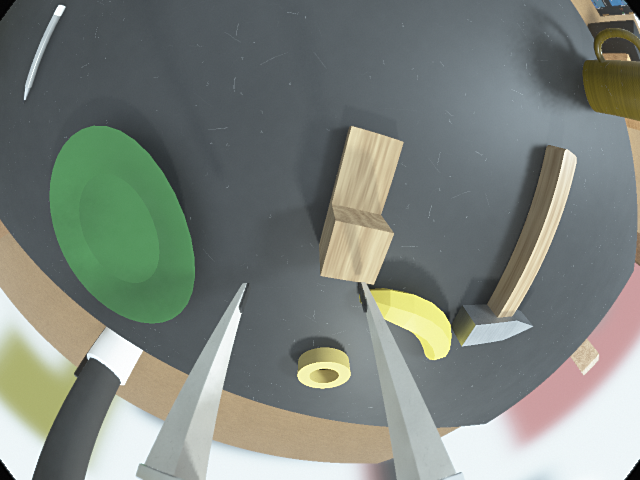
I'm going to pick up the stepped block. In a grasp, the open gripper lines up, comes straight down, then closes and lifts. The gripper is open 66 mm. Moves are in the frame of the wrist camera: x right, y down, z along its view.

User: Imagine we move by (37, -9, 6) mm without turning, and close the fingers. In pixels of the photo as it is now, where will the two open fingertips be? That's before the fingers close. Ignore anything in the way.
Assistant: (310, 271) and (410, 268)

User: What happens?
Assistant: It's held firmly, and lifts cleanly.
